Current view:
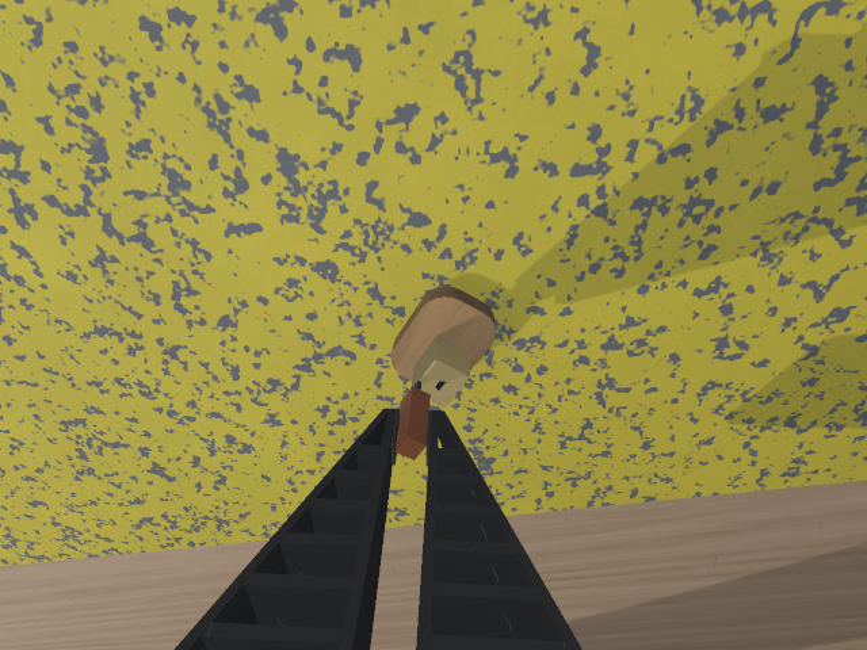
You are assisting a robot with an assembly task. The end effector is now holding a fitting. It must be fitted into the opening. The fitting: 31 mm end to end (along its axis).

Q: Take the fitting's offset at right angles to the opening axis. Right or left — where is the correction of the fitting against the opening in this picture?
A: Right
